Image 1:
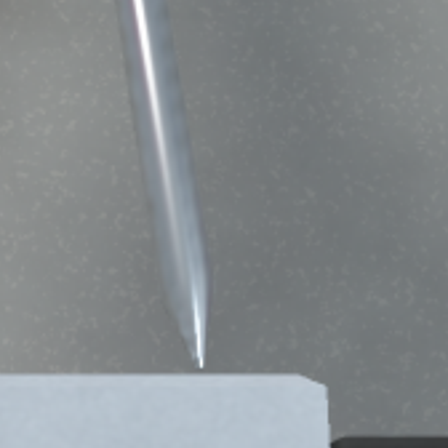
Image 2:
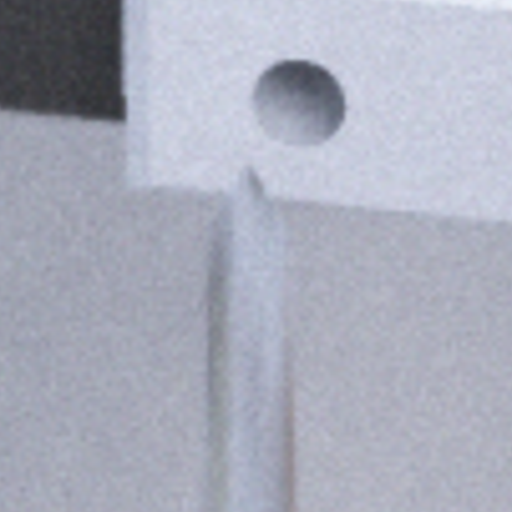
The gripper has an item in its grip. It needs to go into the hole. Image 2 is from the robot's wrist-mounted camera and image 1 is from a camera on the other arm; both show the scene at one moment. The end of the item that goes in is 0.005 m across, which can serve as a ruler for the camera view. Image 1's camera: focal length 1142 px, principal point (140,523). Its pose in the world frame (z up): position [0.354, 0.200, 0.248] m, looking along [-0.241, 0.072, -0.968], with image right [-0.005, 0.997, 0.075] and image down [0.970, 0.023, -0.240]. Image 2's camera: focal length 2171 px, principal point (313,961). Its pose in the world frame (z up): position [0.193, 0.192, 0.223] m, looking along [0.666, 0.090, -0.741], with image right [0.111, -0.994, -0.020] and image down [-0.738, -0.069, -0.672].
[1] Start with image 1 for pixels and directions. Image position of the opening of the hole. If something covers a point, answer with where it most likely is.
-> (171,413)
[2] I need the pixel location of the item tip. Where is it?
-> (200,369)
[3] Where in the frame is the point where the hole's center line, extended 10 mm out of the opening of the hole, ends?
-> (170,304)
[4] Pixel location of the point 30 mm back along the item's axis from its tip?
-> (153,77)
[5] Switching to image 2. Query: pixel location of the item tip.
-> (247,170)
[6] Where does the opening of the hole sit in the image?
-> (298,104)
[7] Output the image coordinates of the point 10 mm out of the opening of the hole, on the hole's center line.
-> (279,194)
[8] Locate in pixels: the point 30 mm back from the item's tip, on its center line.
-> (248,485)
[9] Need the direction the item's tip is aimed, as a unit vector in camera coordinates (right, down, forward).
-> [-0.02, -0.79, 0.62]
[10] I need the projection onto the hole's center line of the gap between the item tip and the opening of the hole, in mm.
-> 4.9 mm
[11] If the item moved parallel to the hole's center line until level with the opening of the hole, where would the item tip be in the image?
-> (257,127)
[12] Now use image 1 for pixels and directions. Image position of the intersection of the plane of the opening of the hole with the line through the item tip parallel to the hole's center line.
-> (201,422)
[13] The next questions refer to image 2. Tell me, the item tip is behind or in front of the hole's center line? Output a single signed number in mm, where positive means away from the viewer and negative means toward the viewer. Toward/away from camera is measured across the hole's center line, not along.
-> 2.2
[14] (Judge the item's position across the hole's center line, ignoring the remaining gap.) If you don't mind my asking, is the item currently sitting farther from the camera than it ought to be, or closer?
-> farther
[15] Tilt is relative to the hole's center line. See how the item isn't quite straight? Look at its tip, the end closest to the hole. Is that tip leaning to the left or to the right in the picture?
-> Left
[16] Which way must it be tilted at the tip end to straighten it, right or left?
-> right
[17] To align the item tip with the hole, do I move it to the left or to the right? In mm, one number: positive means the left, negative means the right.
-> -2.2
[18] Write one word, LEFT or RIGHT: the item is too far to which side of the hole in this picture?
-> LEFT
